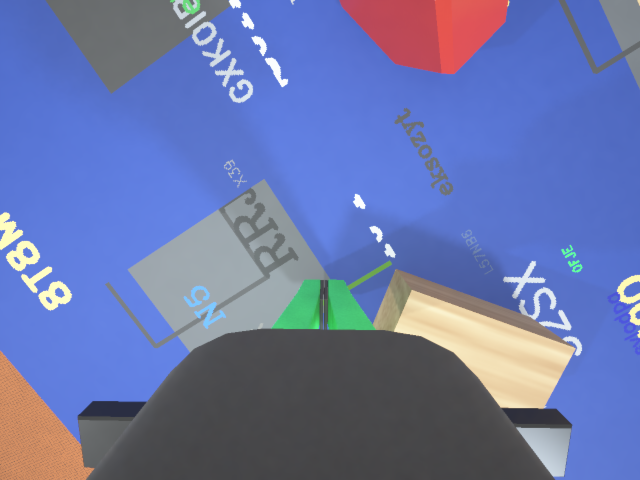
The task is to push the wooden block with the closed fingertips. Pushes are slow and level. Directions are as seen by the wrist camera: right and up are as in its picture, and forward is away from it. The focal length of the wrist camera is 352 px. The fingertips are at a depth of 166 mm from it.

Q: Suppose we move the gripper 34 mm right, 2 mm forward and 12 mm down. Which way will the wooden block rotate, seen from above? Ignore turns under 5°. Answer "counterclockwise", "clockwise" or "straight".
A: straight

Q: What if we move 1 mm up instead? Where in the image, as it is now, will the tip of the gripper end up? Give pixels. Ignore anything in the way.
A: (323, 292)

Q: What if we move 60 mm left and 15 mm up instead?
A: (197, 262)

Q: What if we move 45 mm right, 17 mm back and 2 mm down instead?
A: (430, 305)
